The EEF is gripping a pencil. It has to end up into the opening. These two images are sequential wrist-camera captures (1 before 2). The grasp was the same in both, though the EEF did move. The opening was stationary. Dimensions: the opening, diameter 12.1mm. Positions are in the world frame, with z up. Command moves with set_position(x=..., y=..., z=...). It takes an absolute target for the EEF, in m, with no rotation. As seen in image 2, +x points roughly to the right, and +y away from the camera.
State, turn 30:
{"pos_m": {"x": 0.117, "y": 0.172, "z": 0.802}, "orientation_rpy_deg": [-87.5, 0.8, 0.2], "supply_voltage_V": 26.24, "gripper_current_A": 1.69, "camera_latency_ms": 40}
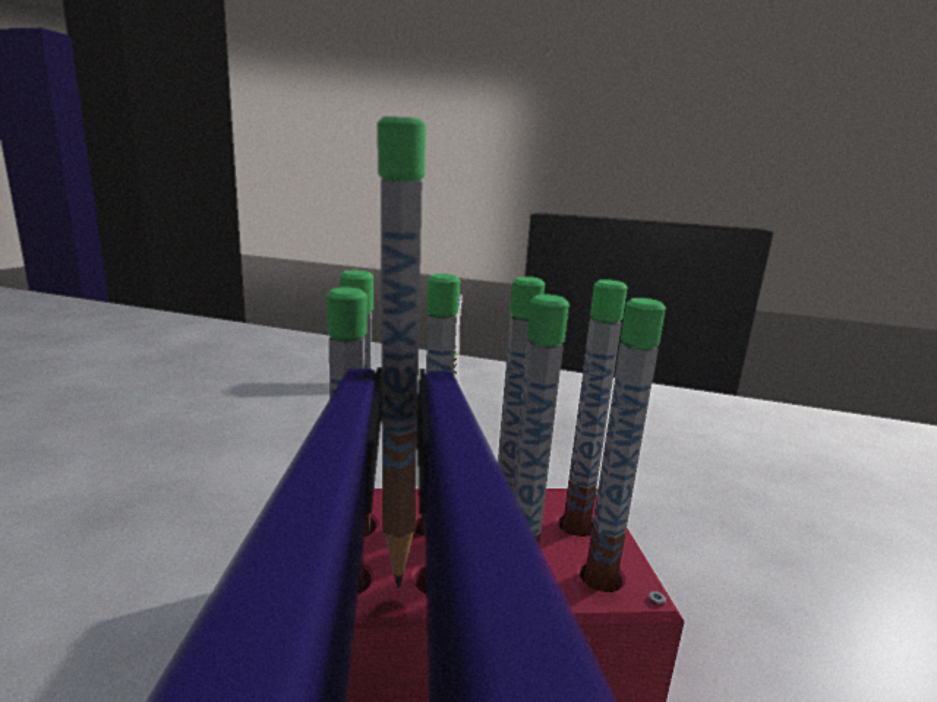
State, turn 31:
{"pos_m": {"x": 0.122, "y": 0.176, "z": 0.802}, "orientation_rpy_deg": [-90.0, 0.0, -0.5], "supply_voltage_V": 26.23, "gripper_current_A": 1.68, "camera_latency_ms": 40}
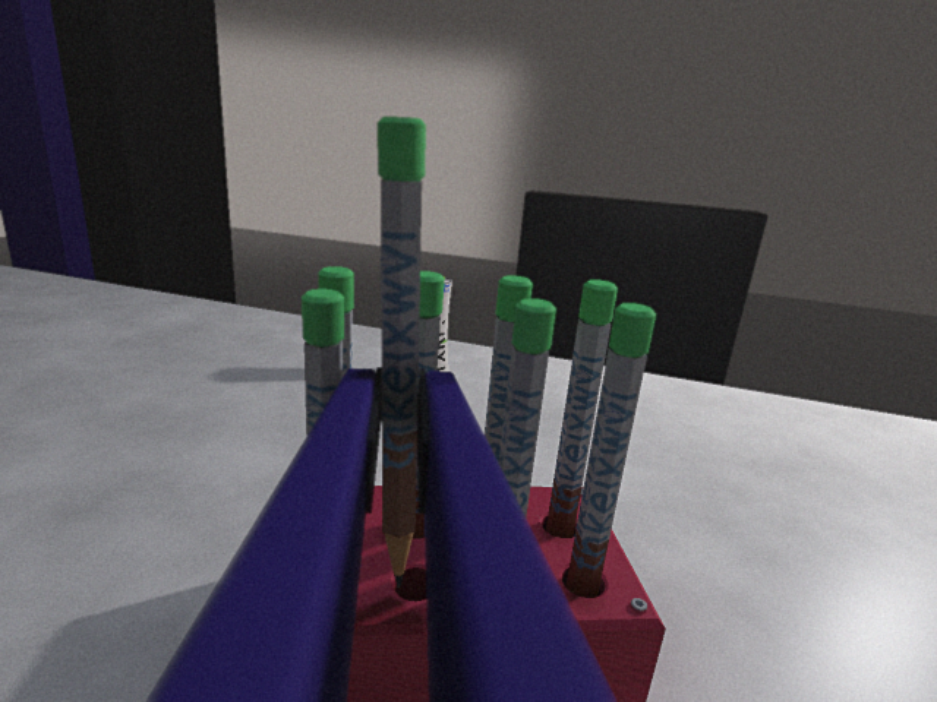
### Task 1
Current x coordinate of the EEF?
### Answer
0.122
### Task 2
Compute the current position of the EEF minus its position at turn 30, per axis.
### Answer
{"x": 0.005, "y": 0.004, "z": 0.000}
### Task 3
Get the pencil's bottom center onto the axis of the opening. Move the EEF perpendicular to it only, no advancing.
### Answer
set_position(x=0.127, y=0.183, z=0.802)
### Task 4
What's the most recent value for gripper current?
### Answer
1.68 A
